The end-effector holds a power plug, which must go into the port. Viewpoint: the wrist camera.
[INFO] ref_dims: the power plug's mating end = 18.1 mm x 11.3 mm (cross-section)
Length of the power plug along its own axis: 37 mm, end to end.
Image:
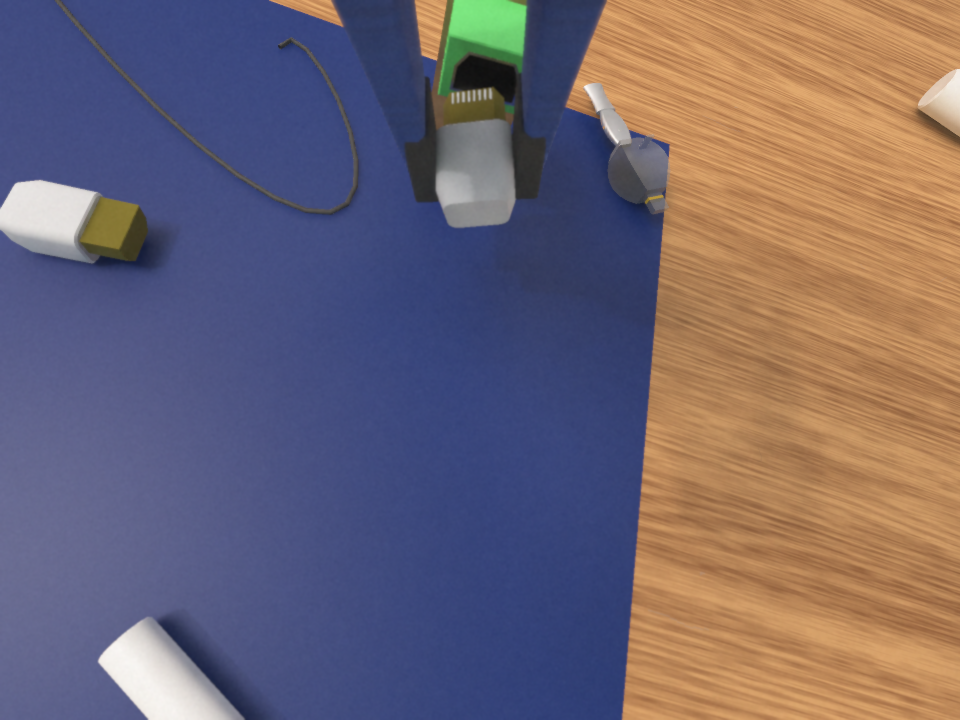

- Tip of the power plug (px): (473, 103)
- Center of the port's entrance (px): (487, 78)
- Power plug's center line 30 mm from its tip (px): (476, 193)
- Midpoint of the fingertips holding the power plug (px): (475, 173)
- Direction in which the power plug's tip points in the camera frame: [-0.02, -0.97, 0.24]
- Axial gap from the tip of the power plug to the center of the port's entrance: 6.6 mm
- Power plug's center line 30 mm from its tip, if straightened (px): (463, 182)
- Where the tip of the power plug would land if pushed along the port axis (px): (475, 88)

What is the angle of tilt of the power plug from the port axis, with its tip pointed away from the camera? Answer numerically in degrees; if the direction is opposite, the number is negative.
-7.8

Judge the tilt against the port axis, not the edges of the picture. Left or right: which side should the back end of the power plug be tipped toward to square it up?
Left

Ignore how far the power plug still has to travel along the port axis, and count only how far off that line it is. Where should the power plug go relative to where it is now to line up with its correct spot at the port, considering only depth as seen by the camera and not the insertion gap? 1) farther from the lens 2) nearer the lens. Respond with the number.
2

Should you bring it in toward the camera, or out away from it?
In toward the camera

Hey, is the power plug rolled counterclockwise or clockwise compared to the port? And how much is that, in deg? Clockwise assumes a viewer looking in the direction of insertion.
Counterclockwise, 19.5°

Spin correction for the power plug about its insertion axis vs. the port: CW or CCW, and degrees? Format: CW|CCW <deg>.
CW 19.5
